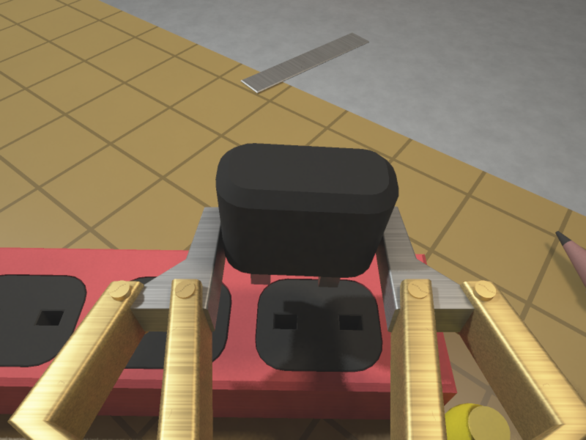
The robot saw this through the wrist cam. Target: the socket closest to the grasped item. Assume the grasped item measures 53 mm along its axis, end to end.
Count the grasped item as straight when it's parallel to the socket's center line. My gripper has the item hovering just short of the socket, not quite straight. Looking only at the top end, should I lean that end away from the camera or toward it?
Away from the camera.

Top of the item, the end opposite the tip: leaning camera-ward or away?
Camera-ward

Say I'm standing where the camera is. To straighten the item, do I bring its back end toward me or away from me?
Away

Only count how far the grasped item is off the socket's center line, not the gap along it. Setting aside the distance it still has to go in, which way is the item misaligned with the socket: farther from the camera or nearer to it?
Farther

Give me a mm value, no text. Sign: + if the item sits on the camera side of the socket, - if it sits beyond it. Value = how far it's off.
-8.0

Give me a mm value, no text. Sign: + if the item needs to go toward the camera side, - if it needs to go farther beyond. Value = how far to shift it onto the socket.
8.0

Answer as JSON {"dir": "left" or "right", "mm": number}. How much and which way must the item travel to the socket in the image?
{"dir": "right", "mm": 9.0}

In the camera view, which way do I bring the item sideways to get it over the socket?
To the right

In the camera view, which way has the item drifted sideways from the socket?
To the left

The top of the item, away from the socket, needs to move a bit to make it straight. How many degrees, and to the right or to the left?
3° to the left
